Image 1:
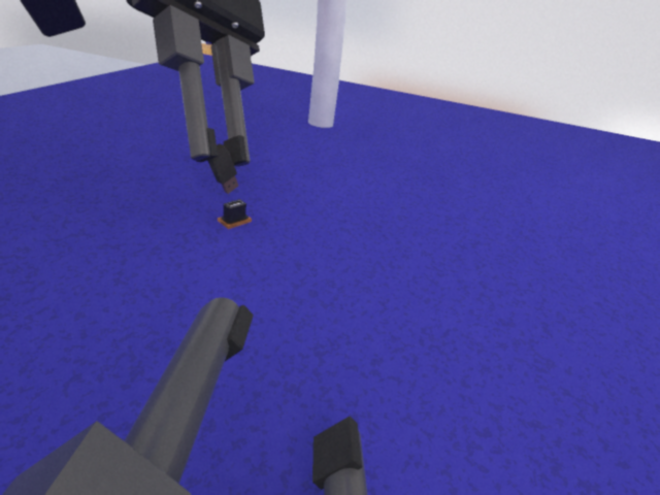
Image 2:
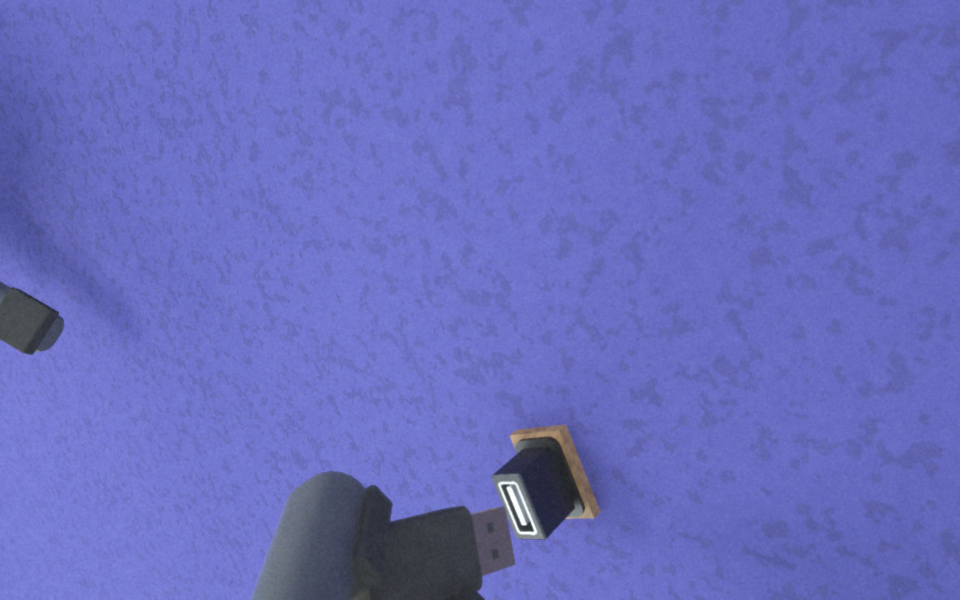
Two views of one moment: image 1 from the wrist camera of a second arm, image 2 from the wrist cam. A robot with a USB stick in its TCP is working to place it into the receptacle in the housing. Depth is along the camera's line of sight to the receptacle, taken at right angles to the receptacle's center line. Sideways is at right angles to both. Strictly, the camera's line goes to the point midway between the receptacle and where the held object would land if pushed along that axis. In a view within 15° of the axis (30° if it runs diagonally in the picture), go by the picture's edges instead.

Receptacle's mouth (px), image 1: (234, 203)
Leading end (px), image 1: (231, 189)
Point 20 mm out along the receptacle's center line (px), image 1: (235, 181)
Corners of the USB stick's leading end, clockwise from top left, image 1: (224, 192), (235, 184), (239, 185), (228, 194)
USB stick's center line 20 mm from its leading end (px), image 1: (223, 169)
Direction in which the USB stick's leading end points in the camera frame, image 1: [0.12, 0.65, 0.75]
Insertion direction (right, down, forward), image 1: [-0.14, 0.82, 0.55]
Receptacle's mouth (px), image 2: (517, 508)
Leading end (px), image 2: (503, 535)
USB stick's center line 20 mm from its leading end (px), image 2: (434, 556)
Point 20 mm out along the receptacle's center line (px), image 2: (463, 559)
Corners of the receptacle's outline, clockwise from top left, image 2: (499, 484), (515, 483), (535, 532), (519, 531)
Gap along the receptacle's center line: 11.0 mm
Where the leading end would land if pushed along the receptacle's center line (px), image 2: (532, 507)
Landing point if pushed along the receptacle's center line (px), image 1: (231, 201)
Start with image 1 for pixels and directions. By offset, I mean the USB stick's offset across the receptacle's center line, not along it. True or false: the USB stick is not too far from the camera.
False
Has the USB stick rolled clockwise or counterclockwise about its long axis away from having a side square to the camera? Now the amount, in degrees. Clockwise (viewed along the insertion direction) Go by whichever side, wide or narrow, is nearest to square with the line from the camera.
Hard to tell from this view: probably between 22° counterclockwise and 54° counterclockwise. A closer look or another angle would help.
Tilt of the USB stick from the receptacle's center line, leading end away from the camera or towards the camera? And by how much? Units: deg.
12° away
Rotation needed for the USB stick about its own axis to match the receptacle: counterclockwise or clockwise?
Clockwise
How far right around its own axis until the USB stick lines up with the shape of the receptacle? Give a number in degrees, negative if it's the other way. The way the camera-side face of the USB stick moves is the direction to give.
-5
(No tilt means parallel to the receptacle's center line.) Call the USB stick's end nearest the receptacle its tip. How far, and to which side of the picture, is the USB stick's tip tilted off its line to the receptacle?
18° to the right
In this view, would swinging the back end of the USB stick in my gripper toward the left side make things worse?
Yes
